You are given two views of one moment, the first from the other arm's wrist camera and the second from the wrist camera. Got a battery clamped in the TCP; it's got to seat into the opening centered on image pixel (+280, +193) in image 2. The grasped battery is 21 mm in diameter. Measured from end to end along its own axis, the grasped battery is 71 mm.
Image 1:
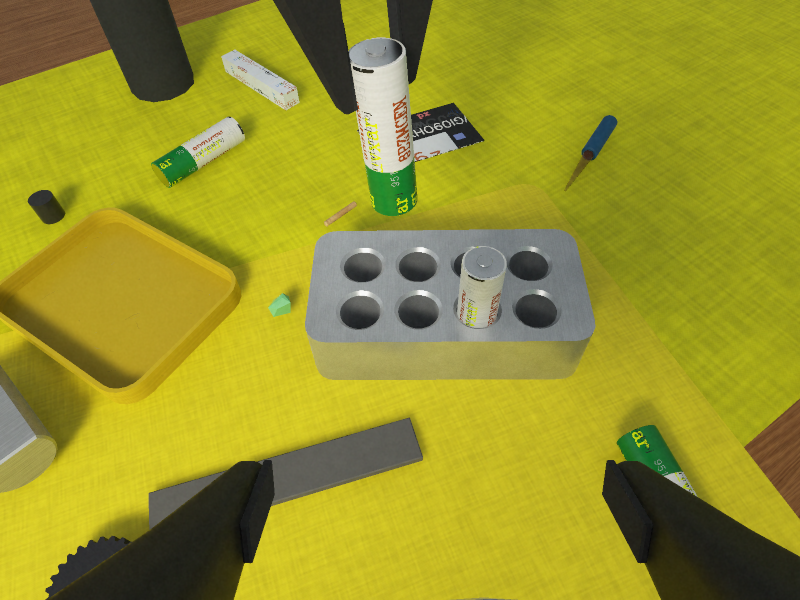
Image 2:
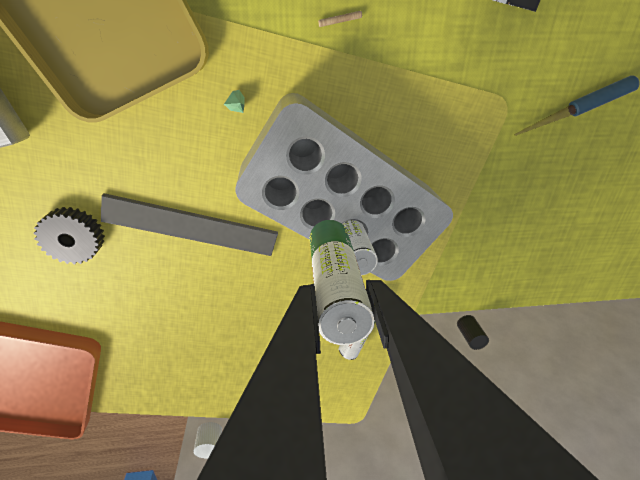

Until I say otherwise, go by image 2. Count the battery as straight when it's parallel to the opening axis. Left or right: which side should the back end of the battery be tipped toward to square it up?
Right
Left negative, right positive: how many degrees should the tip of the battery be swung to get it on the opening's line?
-2°
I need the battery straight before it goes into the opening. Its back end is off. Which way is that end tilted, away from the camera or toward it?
Toward the camera.
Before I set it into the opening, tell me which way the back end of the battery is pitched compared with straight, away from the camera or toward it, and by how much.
Toward the camera by 3°
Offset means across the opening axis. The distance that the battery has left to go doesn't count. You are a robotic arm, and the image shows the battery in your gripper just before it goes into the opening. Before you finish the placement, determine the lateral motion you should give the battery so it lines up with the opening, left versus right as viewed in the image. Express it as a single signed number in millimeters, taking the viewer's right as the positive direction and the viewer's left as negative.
-24.8 mm
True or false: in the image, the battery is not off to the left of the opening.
True
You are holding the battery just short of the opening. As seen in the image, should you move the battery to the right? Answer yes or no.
No
